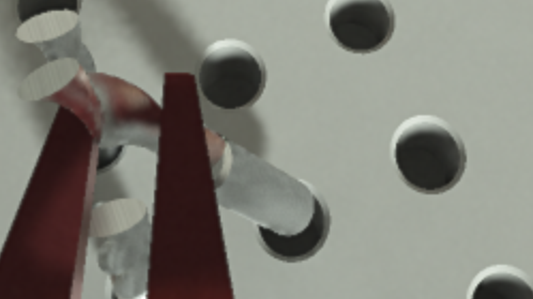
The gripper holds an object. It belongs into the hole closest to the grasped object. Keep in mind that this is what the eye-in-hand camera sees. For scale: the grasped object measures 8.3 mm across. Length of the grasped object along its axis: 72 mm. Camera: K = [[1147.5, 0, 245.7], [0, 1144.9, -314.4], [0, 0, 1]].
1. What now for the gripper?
Tilt the object's top 24.1° to the right, pivoting on its leading end. Then guide it straight in.
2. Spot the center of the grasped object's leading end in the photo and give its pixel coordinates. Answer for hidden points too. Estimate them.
[291, 208]
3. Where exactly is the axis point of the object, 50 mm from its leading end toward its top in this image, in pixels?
[140, 128]
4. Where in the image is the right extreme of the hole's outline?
[324, 219]
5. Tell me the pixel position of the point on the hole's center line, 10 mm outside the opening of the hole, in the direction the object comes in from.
[293, 205]
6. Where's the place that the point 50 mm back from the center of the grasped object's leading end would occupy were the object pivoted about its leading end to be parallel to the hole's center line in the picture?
[304, 121]
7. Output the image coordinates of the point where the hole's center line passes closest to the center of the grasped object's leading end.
[292, 212]
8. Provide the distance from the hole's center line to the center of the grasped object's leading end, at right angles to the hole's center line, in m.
0.0007 m
